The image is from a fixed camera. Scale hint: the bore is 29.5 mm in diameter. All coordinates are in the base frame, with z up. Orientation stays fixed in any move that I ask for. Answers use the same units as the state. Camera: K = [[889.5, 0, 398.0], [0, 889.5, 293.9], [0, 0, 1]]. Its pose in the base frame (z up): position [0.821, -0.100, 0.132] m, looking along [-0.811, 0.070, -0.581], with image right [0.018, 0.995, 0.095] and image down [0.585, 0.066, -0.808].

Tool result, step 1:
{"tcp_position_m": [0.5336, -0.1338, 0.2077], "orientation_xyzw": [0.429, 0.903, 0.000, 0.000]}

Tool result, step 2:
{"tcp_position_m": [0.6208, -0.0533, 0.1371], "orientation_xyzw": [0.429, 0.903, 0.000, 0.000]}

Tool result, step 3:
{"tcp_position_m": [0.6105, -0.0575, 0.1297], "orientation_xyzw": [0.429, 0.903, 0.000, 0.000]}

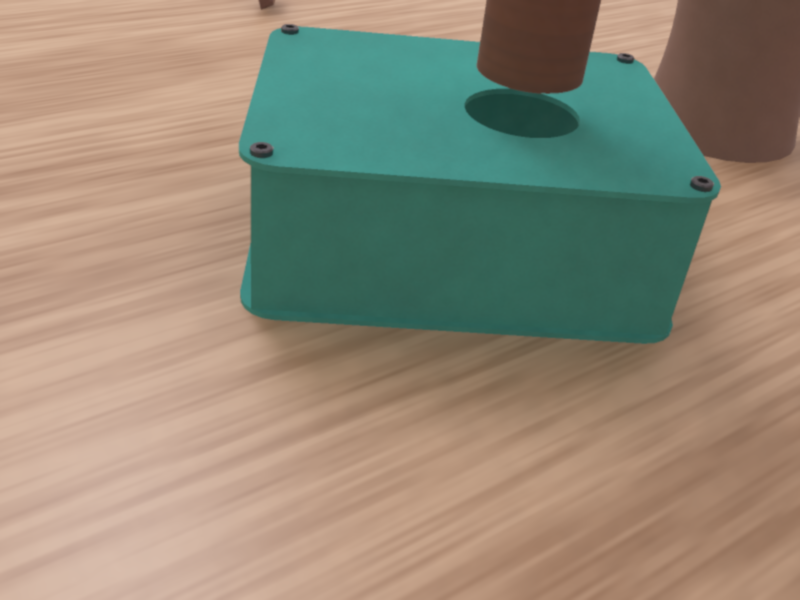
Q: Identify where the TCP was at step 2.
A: [0.6208, -0.0533, 0.1371]
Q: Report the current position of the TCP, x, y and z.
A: [0.6105, -0.0575, 0.1297]
